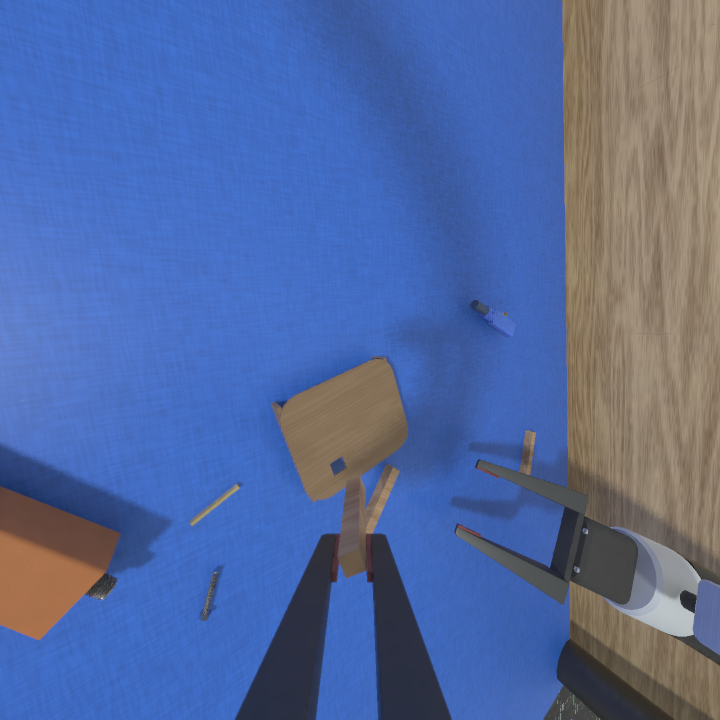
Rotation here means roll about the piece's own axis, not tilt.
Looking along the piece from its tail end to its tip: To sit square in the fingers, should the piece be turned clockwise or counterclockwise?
clockwise
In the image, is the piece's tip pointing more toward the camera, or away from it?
away
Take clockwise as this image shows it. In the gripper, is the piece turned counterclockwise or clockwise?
counterclockwise
